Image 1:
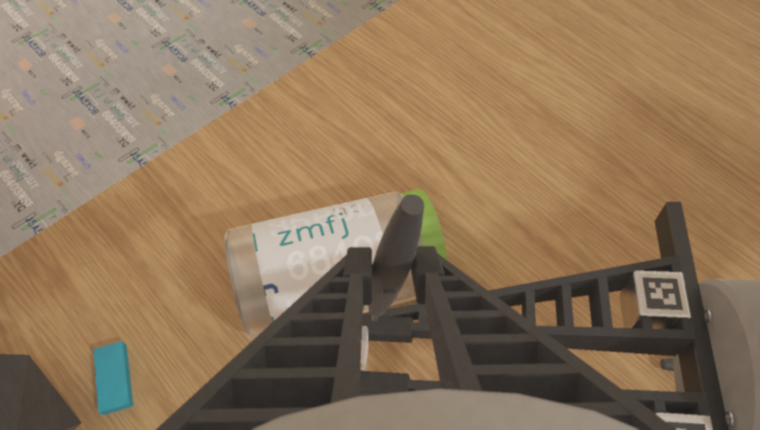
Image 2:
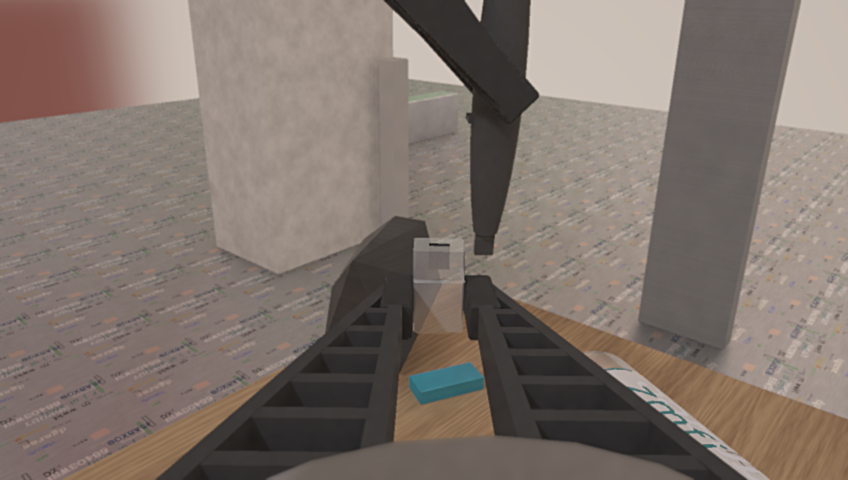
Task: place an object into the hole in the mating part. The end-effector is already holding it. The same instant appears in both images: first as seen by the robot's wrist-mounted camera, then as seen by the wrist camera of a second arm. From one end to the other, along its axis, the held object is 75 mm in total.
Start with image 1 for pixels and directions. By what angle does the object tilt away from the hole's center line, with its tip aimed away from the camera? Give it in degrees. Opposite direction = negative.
-0.7
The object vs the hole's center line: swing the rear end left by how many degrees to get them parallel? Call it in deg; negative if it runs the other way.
+7.4
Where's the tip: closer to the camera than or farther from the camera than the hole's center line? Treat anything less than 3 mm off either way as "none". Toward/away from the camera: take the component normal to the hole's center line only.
Farther
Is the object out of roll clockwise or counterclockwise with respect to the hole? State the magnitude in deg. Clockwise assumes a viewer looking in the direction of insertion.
6.3° counterclockwise
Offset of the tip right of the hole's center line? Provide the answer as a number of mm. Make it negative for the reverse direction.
+8.6
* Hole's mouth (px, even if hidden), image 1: [351, 343]
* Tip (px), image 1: [374, 315]
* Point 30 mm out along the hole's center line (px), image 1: [348, 313]
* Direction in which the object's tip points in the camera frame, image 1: [-0.14, 0.52, 0.85]
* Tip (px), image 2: [483, 253]
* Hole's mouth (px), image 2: [439, 244]
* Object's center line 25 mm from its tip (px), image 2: [491, 159]
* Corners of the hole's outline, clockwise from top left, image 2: [429, 243], [449, 243], [449, 246], [428, 246]
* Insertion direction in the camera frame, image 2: [-0.01, 0.94, 0.34]
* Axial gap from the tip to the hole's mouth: 0.3 mm
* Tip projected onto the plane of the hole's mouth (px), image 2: [483, 254]
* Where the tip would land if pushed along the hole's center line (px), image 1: [374, 315]
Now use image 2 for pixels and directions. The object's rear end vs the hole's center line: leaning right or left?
Right
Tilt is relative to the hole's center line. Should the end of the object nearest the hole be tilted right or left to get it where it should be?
right
